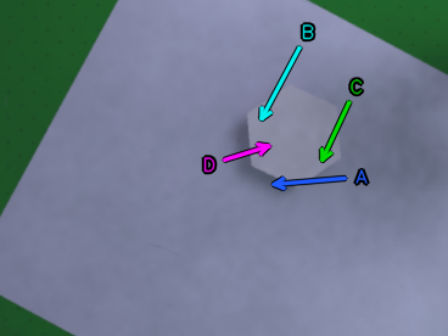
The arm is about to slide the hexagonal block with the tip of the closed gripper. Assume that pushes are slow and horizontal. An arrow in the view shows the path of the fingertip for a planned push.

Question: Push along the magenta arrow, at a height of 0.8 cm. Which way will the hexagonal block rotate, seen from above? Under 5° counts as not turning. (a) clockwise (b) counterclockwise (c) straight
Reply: c
